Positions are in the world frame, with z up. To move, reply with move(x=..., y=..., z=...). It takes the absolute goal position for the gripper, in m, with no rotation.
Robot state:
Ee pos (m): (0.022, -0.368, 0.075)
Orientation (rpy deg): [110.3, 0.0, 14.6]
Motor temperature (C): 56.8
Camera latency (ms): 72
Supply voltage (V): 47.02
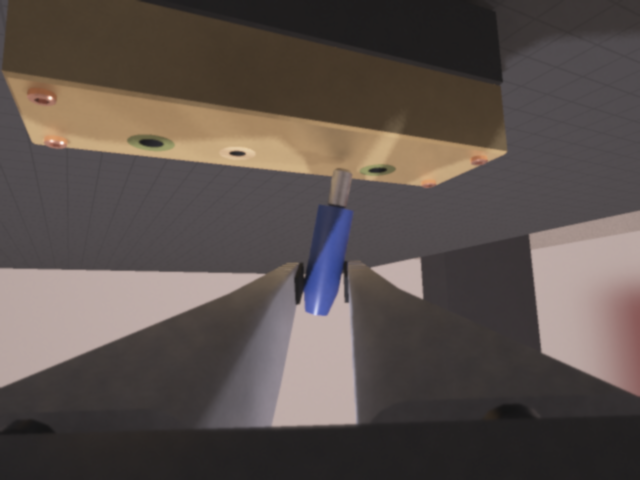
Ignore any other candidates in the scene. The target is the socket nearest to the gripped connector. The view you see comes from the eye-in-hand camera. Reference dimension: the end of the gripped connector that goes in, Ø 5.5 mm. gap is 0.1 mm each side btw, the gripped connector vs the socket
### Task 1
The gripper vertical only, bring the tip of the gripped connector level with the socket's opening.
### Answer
move(x=0.022, y=-0.368, z=0.073)
